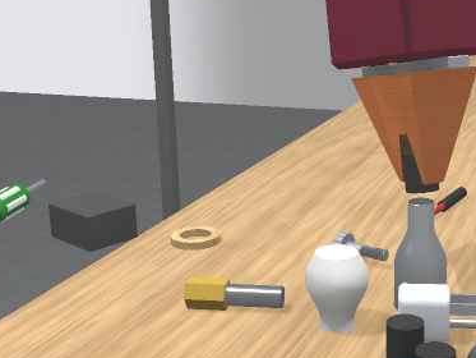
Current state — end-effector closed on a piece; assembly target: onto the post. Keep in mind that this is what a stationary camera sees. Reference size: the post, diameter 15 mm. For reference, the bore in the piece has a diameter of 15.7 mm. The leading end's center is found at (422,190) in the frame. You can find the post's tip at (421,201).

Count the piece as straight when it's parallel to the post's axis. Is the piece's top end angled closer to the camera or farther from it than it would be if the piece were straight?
It's angled farther from the camera.

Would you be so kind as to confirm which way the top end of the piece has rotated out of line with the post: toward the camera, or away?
Away

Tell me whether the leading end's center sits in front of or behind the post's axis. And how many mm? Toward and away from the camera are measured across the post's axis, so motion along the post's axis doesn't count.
Hard to tell from this view: probably between 4.0 mm in front and 7.0 mm behind. A closer look or another angle would help.

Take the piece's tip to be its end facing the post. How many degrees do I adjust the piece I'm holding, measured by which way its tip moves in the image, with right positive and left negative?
-6°

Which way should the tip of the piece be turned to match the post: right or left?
Left
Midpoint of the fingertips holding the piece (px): (421,182)
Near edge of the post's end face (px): (421,205)
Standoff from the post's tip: 6.2 mm
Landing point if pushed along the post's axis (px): (422,201)
